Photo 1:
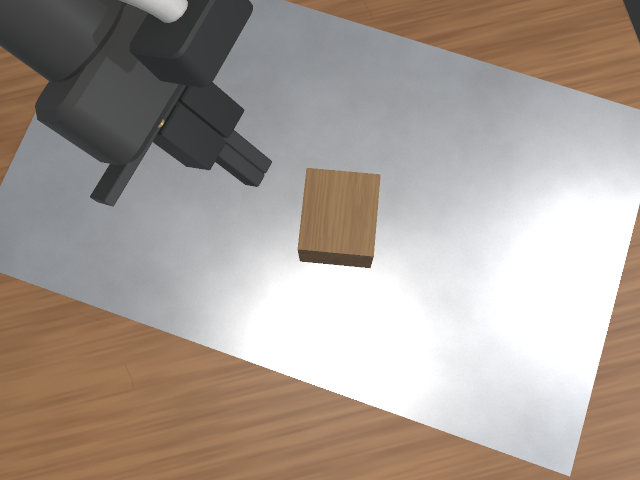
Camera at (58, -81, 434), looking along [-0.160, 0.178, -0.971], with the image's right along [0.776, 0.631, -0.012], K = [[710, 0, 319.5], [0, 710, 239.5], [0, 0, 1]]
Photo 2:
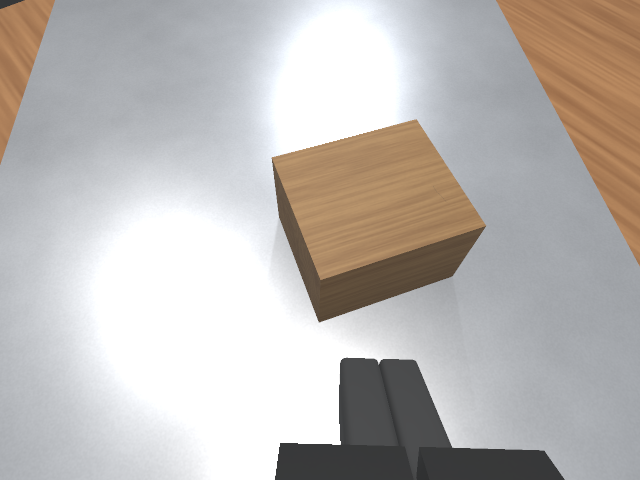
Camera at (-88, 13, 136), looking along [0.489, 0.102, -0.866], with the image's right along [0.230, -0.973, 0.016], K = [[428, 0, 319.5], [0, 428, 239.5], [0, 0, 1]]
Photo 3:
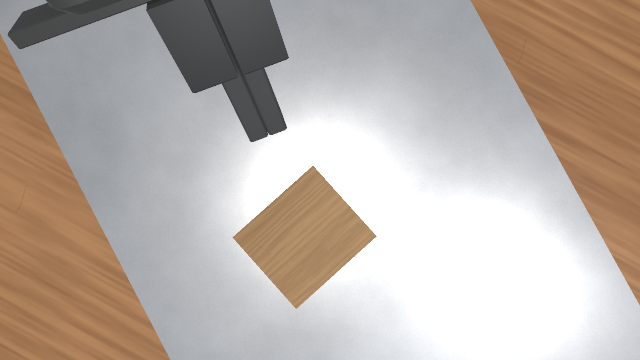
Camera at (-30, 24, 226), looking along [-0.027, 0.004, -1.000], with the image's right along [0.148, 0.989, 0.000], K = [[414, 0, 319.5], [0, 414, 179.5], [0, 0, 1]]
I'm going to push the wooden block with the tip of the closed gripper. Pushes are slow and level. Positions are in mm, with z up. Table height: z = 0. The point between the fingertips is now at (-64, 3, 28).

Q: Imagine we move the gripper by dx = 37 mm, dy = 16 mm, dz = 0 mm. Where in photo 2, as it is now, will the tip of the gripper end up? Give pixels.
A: (345, 242)

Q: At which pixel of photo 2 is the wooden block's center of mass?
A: (367, 220)

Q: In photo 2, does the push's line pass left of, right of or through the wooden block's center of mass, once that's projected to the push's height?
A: Left of it

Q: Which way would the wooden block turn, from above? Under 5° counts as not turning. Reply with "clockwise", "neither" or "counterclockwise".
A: clockwise
